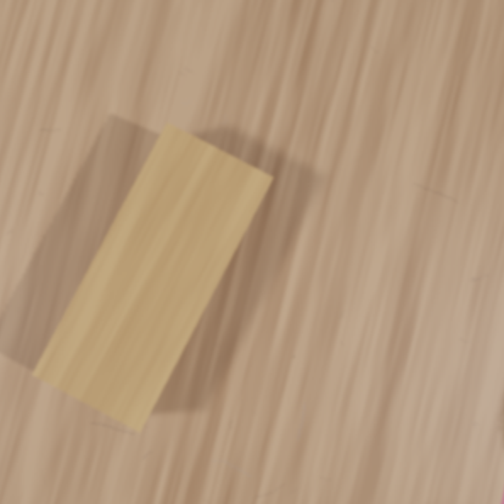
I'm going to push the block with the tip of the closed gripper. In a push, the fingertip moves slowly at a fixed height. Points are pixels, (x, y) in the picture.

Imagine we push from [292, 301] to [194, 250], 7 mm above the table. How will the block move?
It slides, and turns counterclockwise by about 20° (seen from above).
